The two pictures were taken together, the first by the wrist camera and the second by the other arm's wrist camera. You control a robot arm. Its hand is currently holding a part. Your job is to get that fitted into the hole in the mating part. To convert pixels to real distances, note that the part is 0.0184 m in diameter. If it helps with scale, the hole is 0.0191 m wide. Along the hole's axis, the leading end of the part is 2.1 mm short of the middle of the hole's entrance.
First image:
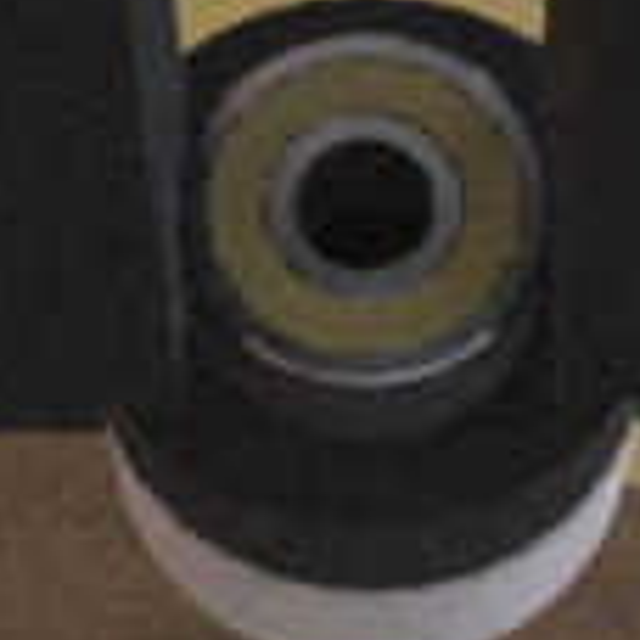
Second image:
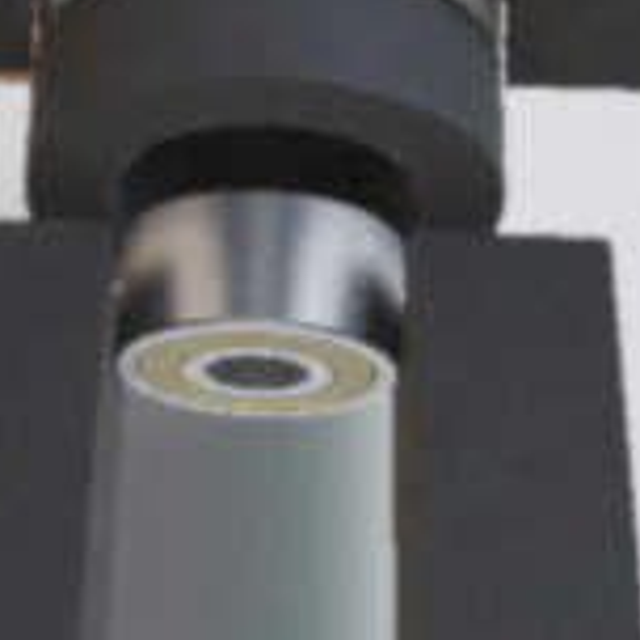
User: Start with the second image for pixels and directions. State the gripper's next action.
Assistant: Swing the part's rear end 5° closer to the camera, pivoting on its leading end. Move the part 0.0021 m closer to the camera. Then push it straight in.
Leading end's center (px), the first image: (368, 270)
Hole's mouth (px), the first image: (369, 252)
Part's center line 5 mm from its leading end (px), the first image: (366, 232)
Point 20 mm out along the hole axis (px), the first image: (365, 47)
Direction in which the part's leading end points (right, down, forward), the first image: [-0.01, 0.21, 0.98]
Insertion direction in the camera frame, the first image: [-0.02, 0.29, 0.96]
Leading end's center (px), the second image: (262, 250)
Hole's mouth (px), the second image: (264, 206)
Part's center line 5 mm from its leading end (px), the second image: (259, 322)
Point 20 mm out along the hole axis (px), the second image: (256, 498)
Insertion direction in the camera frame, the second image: [0.02, -0.90, 0.43]
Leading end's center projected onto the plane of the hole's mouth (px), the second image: (263, 221)
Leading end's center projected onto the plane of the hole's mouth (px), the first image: (369, 289)
